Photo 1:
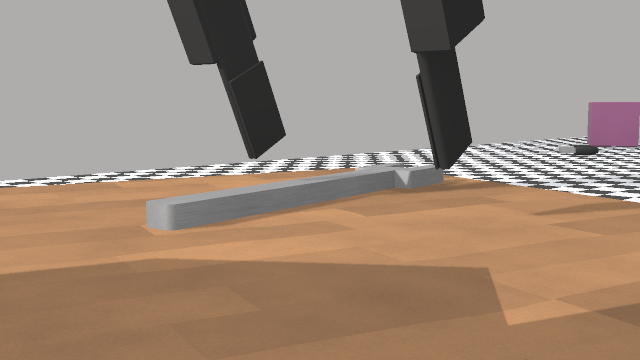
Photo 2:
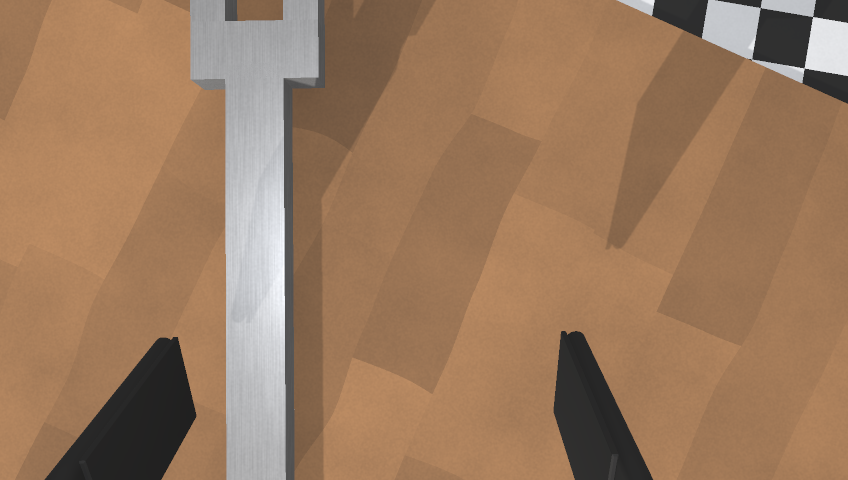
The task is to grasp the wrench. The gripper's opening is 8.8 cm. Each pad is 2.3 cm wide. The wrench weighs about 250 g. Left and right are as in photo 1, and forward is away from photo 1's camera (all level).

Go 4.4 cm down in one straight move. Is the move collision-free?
No
